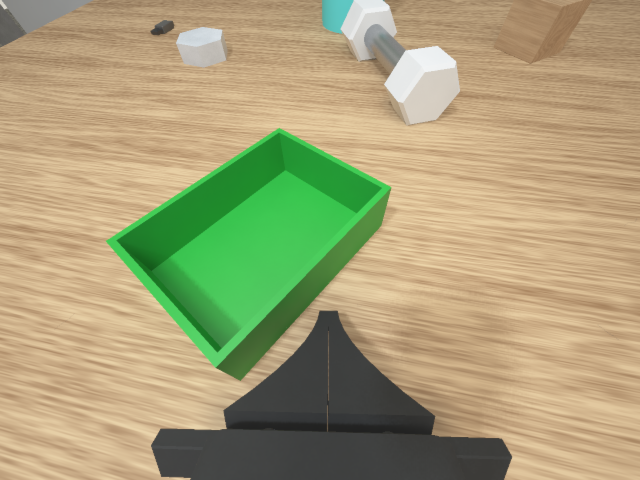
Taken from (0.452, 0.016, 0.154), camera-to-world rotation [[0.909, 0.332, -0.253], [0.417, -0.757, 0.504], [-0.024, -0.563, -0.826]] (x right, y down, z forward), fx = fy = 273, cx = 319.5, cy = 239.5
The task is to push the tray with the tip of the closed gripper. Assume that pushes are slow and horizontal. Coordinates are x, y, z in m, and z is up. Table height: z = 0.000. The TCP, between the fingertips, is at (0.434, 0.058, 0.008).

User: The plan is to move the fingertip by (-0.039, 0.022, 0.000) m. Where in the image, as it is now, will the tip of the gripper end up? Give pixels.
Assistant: (284, 263)

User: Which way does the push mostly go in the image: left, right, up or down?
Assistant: up

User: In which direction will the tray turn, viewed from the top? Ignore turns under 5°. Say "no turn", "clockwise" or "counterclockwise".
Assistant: no turn
